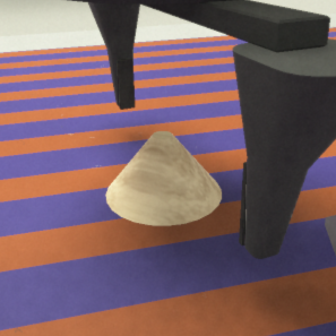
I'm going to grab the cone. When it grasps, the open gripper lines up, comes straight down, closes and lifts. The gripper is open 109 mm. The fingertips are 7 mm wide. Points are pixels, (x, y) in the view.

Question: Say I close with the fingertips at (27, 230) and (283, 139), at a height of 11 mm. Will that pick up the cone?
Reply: No
